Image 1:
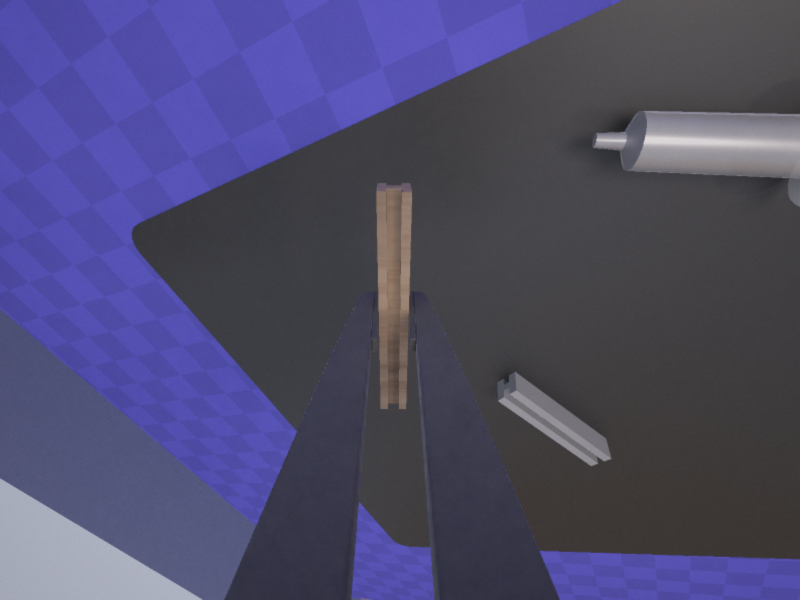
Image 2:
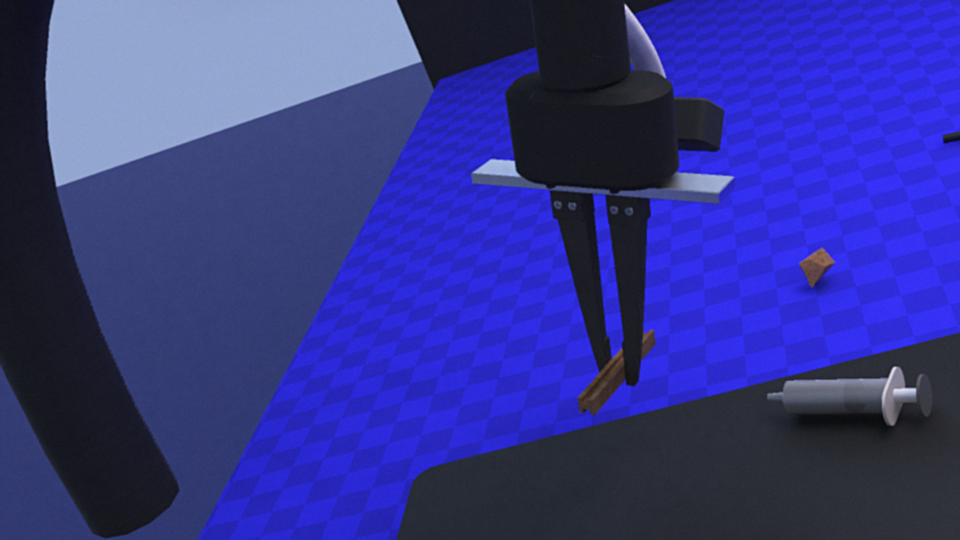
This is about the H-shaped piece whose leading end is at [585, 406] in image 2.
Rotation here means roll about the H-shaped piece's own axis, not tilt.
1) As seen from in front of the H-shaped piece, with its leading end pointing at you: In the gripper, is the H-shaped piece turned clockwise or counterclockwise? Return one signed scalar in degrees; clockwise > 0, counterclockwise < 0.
0

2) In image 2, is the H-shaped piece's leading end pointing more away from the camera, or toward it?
Toward

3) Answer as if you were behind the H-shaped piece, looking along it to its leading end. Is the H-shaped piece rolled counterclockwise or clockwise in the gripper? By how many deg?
0 degrees
